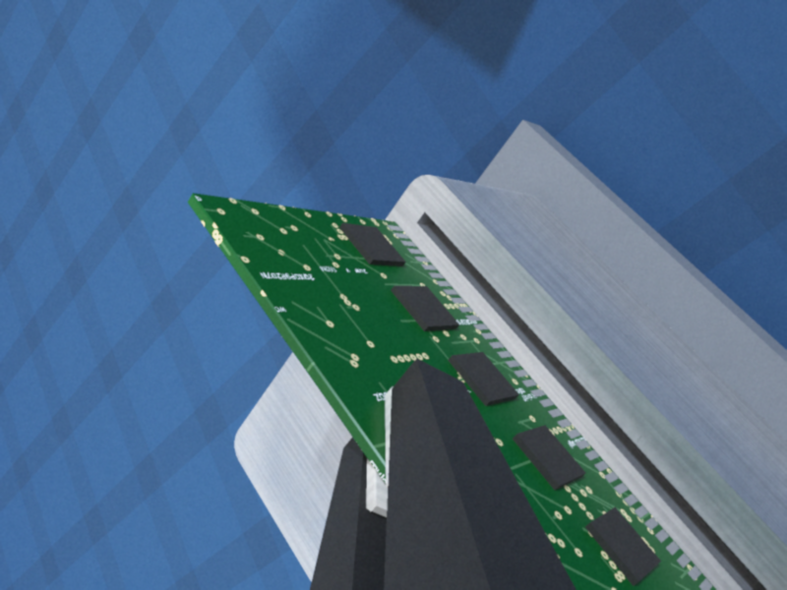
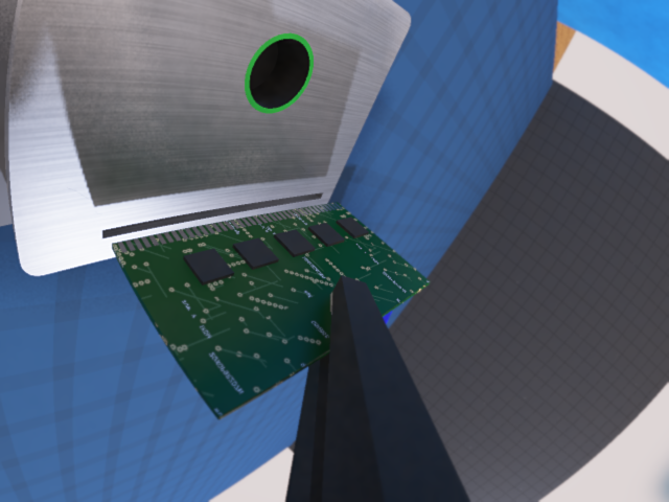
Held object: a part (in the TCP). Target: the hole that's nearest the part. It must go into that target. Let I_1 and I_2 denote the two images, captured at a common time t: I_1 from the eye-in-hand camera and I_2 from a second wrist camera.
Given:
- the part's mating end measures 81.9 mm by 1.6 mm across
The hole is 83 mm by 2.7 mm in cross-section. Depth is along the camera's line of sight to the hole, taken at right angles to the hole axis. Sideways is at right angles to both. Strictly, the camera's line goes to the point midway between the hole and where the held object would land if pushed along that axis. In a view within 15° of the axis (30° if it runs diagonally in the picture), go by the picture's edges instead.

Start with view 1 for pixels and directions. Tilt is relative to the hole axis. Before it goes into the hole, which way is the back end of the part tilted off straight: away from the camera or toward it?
The back end is tilted 2° toward the camera.

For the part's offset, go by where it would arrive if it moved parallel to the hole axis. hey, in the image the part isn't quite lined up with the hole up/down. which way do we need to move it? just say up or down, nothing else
up

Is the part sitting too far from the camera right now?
Yes

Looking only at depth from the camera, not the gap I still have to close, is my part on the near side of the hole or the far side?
It's on the far side.
